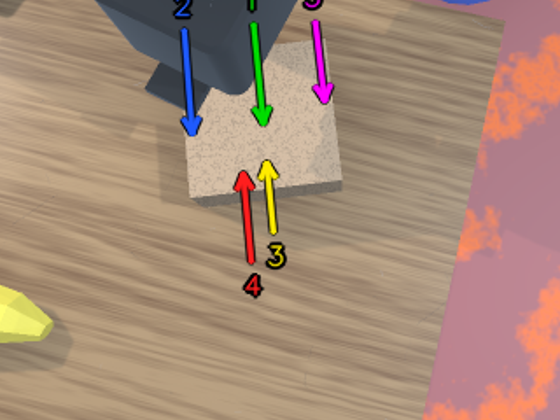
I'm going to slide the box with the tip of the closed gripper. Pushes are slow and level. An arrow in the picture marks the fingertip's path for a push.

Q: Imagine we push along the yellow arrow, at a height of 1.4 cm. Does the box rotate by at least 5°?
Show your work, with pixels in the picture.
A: The push goes from (273, 231) to (266, 163).
In the picture, it goes mostly up.
The center of mass is at (262, 125).
The push's line passes through the center of mass.
Pushing up, through the center of mass, slides it with almost no turn.
Answer: No
